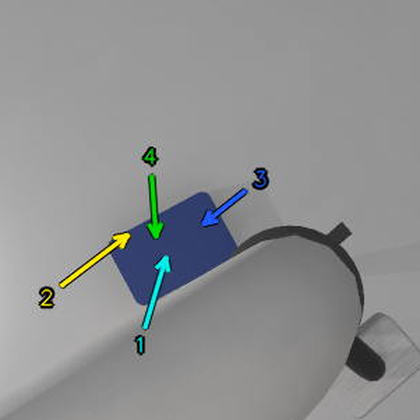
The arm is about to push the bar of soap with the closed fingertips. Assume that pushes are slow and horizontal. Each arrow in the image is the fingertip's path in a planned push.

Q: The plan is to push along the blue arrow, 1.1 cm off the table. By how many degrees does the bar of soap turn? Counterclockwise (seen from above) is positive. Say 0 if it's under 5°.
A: 0

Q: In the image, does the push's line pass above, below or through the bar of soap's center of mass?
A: Through it

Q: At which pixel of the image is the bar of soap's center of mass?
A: [174, 248]

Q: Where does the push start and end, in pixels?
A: From [244, 191] to [204, 223]
